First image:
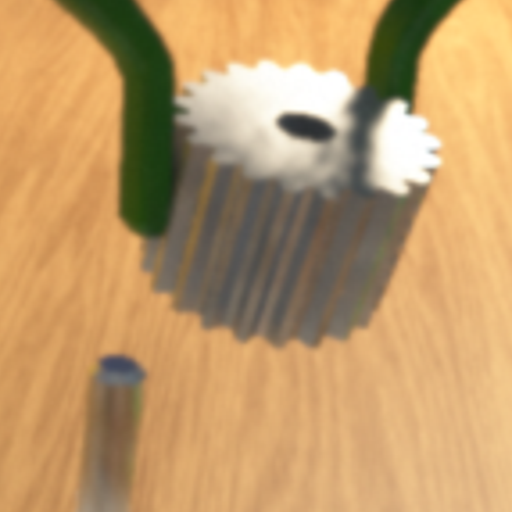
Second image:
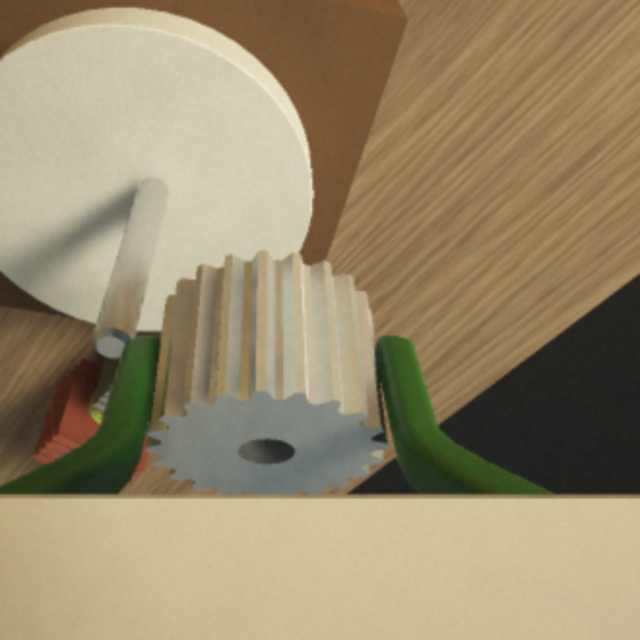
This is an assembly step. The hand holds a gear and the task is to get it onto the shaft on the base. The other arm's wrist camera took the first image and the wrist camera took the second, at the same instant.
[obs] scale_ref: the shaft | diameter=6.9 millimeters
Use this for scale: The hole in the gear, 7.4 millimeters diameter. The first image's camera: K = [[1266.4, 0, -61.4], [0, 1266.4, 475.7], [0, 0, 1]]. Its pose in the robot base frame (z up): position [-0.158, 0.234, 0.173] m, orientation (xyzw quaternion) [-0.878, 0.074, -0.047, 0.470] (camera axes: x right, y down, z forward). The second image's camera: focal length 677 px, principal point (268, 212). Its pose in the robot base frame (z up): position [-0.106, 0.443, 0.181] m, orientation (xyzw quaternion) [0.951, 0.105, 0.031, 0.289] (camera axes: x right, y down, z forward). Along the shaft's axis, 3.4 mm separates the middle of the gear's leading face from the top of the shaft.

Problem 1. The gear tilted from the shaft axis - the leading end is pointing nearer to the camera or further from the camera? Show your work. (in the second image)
If it were straight, the gear would be seen about 43° from end-on
It's seen about 55° from end-on
Its rear end leans 55 - 43 = 12° further from the camera, so its leading end points nearer to the camera
Final answer: Nearer
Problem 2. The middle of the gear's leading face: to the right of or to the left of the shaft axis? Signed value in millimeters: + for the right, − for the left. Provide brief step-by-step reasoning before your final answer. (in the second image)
Leading end at (267, 318), shaft at (111, 347)
Gap along the axis ≈ 3.4 mm
Pushed straight on, it lands at (267, 303)
Its miss has a component of 148.5 px to the right
Scale that way ≈ 6.31 px/mm
Offset = 148.5 / 6.31 = 23.5 mm
Final answer: 23.5
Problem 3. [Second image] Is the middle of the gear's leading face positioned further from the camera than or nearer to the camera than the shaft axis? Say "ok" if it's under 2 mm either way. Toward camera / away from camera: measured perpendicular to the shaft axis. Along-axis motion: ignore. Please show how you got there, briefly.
The second image: leading end at (267, 318), shaft at (111, 347)
The first image: leading end at (258, 273), shaft at (118, 363)
Let g be the gap along the axis, d the offset away from the second image's camera, and s the offset to the right in the second image
s ≈ 23.5 mm
In the second image it looks -9.2 mm out along the axis: 0.73 g + 0.68 d - 0.1 s = -9.2
In the first image it looks 13.1 mm out along the axis: 0.88 g - 0.44 d + 0.18 s = 13.1
Solving: g = 3.3 mm, d = -13.6 mm
Final answer: Nearer
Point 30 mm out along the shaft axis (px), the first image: (144, 111)
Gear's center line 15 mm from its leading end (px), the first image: (291, 171)
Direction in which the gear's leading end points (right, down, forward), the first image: [-0.09, 0.71, 0.70]
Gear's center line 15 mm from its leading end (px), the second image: (267, 409)
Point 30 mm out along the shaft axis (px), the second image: (64, 518)
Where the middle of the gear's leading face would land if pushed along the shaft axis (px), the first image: (254, 296)
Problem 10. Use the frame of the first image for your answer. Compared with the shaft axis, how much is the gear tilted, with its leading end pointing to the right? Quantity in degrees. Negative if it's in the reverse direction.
-7
